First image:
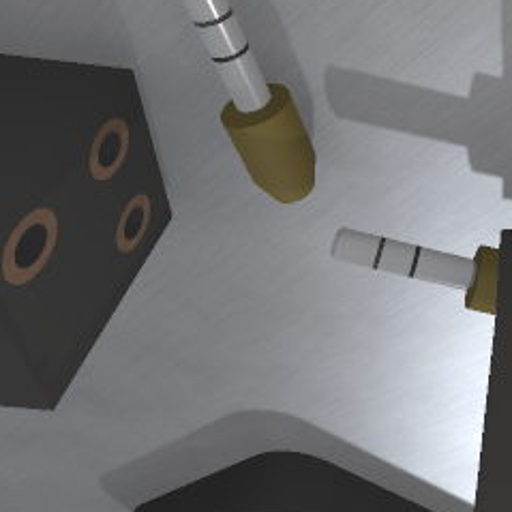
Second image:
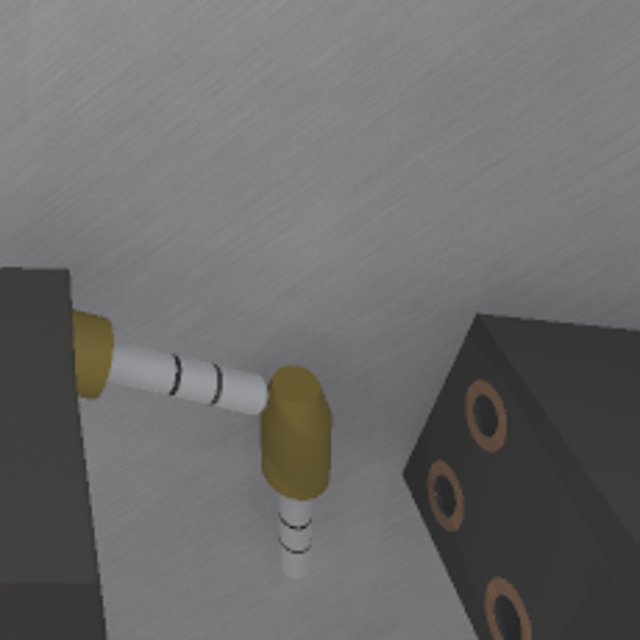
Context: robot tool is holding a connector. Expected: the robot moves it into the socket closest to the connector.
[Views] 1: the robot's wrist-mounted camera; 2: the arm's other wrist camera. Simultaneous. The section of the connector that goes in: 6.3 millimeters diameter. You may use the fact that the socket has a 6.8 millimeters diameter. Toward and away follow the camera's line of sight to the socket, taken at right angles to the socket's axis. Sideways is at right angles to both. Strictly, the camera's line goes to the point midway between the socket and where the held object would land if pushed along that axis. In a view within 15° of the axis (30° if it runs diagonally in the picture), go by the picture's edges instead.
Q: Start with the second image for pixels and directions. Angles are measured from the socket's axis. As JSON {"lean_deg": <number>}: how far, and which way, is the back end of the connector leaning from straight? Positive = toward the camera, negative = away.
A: {"lean_deg": 9}
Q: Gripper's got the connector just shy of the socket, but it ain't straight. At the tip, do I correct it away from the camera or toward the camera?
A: Toward
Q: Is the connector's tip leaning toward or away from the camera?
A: It's leaning away from the camera.
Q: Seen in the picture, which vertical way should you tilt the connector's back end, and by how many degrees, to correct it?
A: Down, 6°
